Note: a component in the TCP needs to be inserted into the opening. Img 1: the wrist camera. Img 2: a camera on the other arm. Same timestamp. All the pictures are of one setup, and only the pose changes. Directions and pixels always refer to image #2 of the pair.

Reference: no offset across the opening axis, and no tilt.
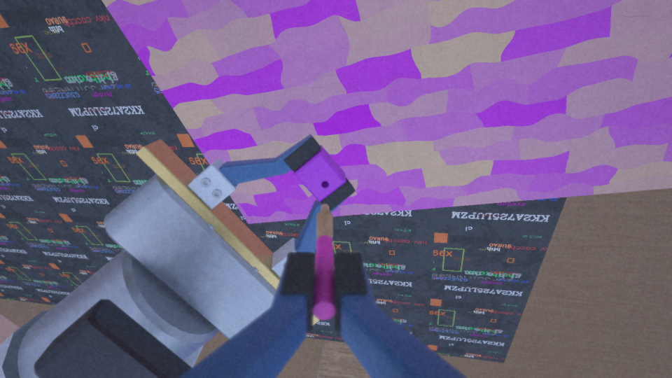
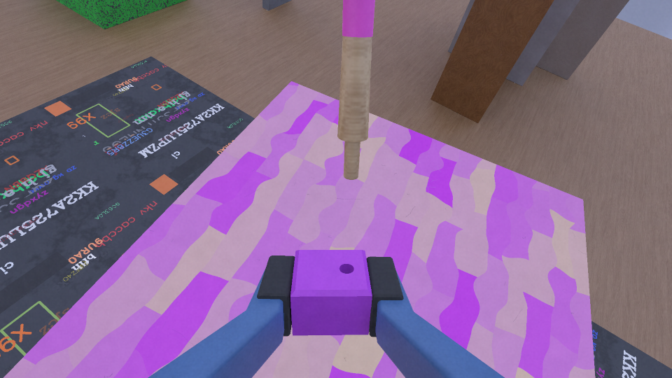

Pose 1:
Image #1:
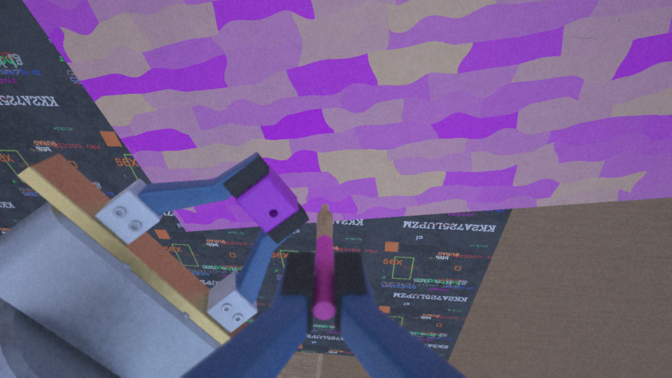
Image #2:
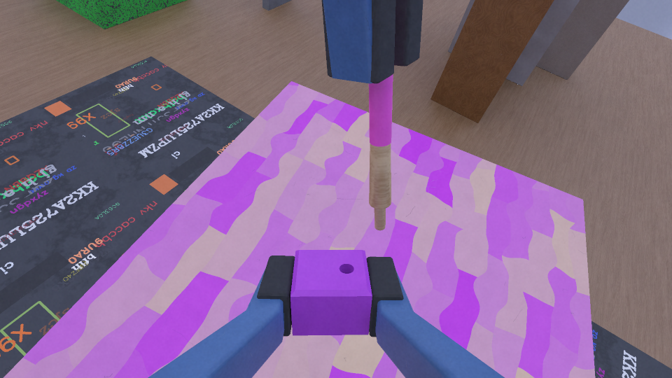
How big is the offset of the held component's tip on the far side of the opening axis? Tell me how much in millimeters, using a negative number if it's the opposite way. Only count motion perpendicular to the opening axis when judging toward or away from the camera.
21.5
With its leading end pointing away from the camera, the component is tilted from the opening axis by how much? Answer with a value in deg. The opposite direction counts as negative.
6
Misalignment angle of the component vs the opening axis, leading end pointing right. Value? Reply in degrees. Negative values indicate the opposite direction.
4
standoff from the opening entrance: 0.4 mm

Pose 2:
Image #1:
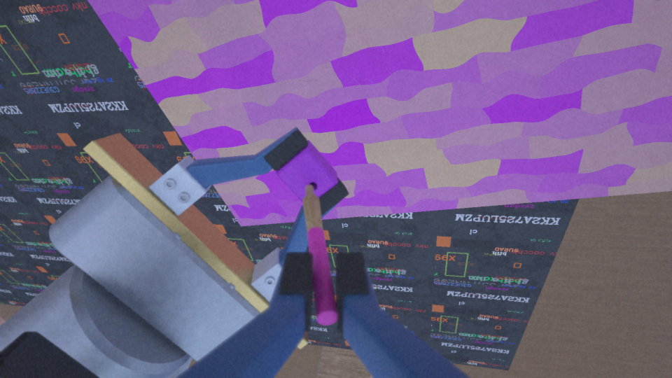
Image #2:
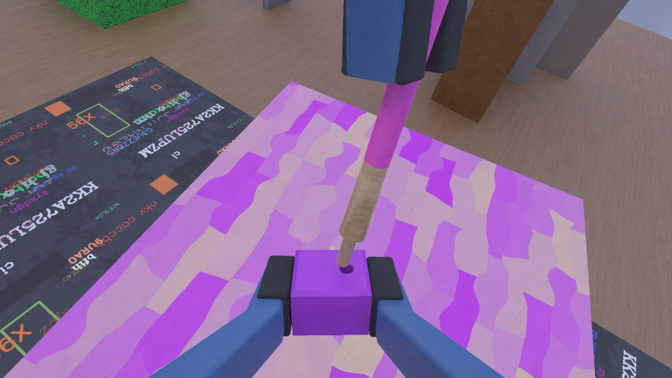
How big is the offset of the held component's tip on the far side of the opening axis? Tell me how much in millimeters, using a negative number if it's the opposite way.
-1.0
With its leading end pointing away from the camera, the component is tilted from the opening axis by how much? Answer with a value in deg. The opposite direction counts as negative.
1
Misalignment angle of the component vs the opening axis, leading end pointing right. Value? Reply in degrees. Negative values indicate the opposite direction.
-13
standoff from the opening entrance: 3.0 mm

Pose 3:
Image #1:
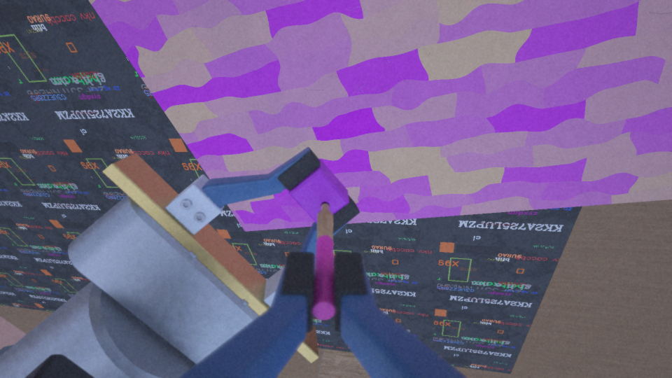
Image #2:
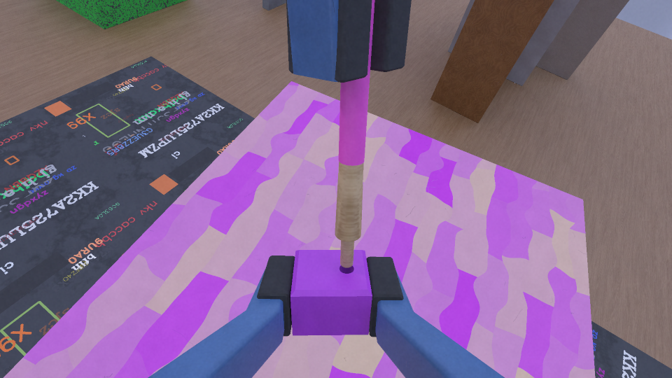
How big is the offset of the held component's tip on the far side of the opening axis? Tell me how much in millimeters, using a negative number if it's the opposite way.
0.1
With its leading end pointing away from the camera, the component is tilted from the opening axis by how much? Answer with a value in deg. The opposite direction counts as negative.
0
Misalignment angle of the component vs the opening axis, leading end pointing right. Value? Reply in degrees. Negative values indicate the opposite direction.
0
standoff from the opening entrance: 1.7 mm
